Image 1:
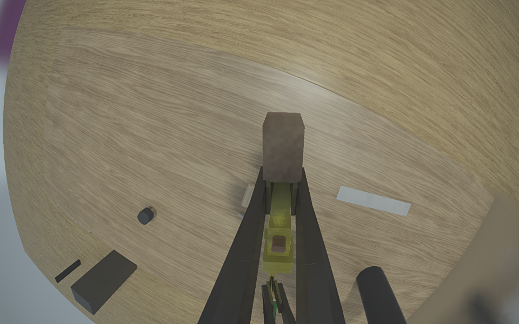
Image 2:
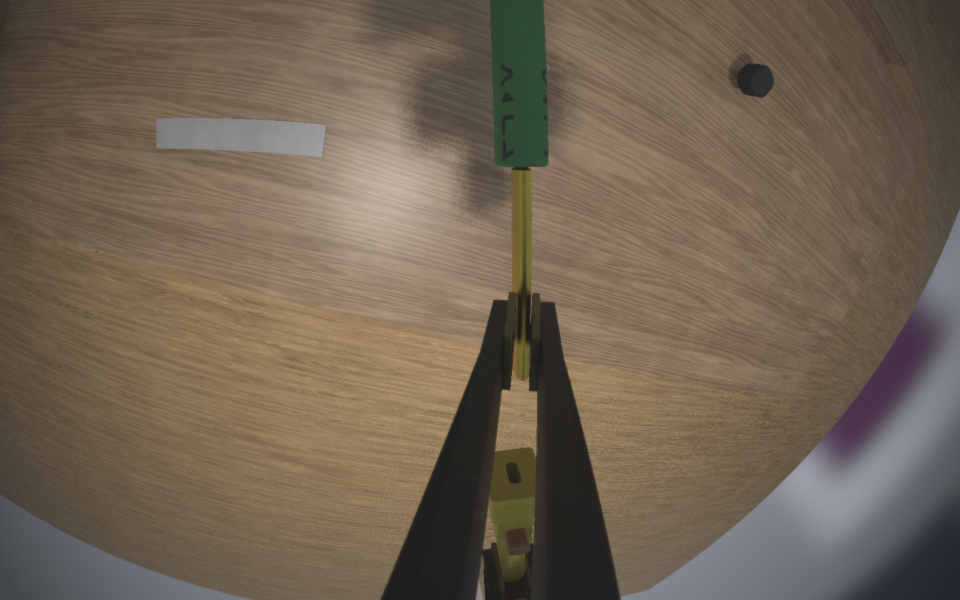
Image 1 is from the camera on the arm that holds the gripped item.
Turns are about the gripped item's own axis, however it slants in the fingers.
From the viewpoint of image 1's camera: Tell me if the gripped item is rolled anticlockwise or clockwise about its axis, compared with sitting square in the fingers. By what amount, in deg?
0°
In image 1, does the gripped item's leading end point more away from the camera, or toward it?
Away
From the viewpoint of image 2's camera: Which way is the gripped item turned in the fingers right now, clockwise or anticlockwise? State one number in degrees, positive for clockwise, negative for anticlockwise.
0
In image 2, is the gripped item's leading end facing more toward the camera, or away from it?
Toward
